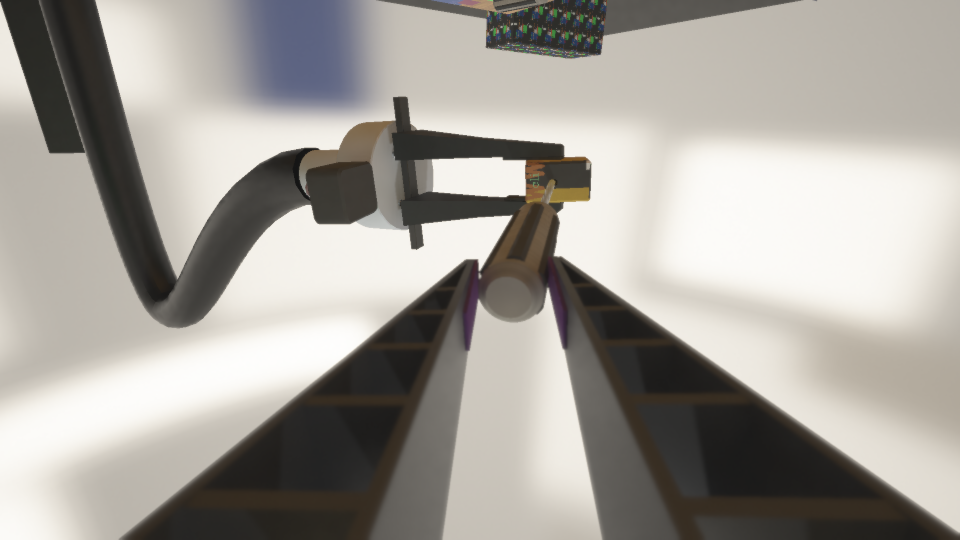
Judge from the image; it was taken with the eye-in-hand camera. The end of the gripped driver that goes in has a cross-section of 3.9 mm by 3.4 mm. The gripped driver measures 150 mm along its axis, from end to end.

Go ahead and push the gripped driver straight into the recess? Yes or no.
No. Swing the gripped driver's rear end 7° right and 2° up in the image, pivoting on its tip. Turn it 16° counterclockwise, as seen from its rear end. Move the gripped driver 1.3 mm right. Then slide it straight in.
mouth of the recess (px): (554, 182)
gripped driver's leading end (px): (552, 182)
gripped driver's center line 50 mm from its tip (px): (544, 203)
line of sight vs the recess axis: 10°
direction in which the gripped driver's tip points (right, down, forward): [0.23, -0.39, 0.89]
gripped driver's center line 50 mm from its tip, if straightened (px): (556, 199)
